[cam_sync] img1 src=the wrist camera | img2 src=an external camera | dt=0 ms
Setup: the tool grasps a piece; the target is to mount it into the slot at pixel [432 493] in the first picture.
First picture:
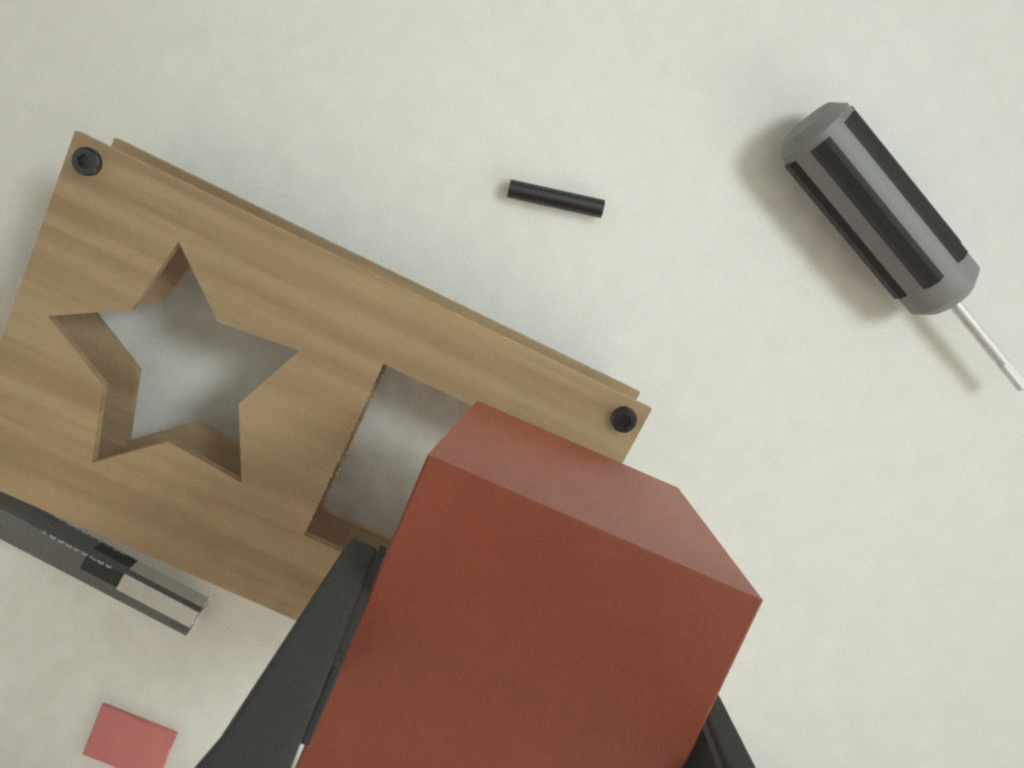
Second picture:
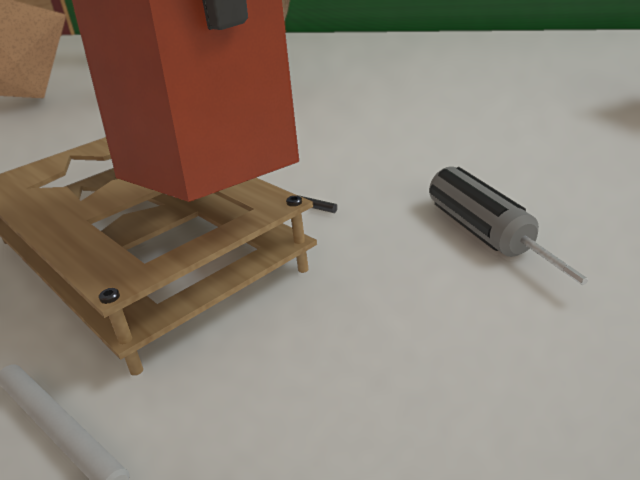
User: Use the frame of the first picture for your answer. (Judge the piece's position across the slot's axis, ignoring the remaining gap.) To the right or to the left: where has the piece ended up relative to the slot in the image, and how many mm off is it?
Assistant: To the right, 26.6 mm
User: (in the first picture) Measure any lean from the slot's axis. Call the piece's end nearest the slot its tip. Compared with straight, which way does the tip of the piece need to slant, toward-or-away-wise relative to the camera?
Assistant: Toward the camera
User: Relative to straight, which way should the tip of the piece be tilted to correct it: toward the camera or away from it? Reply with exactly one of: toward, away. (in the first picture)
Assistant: toward
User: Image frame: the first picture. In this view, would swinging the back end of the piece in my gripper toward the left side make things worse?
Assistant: Yes
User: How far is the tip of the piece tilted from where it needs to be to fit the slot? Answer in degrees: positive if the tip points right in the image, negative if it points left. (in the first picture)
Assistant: +3.6°
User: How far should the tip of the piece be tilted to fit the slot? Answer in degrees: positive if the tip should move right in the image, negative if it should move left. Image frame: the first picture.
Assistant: -3.6°
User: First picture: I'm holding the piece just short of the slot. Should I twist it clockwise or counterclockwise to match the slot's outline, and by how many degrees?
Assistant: Clockwise, 3.0 degrees.
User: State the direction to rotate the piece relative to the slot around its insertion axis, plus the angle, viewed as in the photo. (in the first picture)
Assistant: clockwise, 3.0°
